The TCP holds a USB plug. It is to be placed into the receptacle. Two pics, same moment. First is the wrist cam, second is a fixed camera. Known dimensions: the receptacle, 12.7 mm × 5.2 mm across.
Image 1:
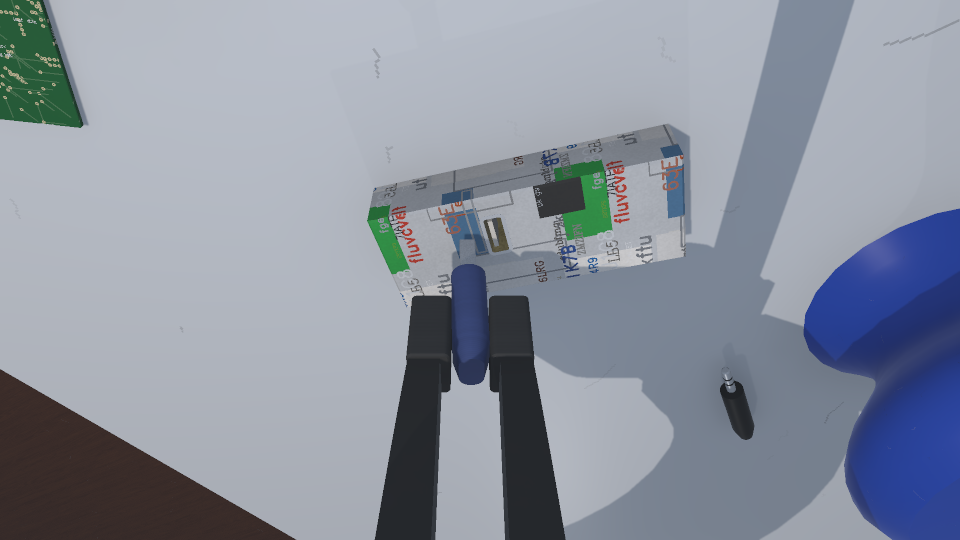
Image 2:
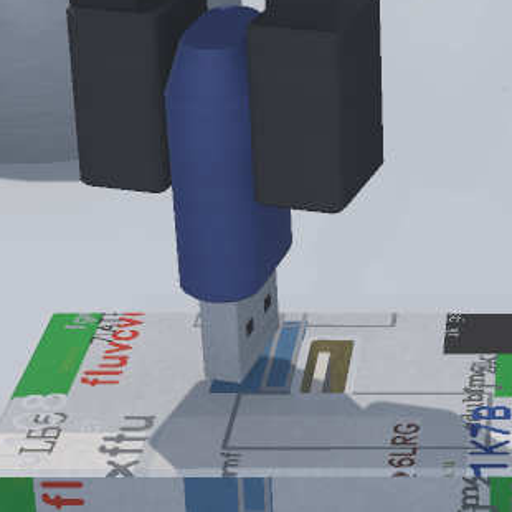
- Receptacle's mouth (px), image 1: [496, 235]
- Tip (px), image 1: [467, 253]
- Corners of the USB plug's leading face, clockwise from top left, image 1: [459, 238], [475, 238], [474, 267], [459, 267]
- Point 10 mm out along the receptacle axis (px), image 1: [497, 257]
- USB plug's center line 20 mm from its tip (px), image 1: [469, 305]
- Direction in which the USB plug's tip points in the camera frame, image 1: [-0.03, -0.73, 0.68]
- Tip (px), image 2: [242, 353]
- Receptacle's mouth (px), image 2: [327, 366]
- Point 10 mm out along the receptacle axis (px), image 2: [324, 290]
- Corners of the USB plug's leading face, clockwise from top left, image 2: [244, 322], [280, 328], [241, 385], [203, 379]
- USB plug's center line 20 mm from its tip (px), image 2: [233, 204]
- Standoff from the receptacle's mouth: 3 mm
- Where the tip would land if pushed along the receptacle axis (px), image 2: [244, 375]
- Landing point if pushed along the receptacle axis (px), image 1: [467, 247]

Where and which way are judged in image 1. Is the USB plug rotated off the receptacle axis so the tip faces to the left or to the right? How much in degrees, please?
Left, 1.5 degrees

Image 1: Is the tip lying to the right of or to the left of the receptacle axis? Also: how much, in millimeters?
Left, 9 mm

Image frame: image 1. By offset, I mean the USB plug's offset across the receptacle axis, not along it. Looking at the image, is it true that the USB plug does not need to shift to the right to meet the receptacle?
No

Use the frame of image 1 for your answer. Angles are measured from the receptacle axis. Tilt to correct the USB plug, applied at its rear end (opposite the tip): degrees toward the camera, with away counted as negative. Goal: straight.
5.0°

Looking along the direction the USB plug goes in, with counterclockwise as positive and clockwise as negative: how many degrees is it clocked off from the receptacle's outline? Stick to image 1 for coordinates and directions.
-14.3°

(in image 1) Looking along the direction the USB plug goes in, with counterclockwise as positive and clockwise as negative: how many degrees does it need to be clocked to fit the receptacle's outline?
14.3°

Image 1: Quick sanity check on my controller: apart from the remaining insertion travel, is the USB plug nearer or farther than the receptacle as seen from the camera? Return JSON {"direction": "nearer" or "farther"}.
{"direction": "farther"}
